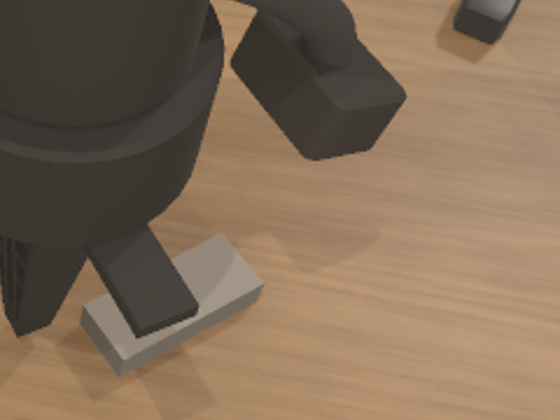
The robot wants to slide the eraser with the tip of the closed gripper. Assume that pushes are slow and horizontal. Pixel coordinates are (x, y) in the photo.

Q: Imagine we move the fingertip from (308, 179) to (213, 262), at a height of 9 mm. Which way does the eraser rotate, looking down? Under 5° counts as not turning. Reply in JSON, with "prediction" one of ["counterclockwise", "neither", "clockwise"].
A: {"prediction": "neither"}
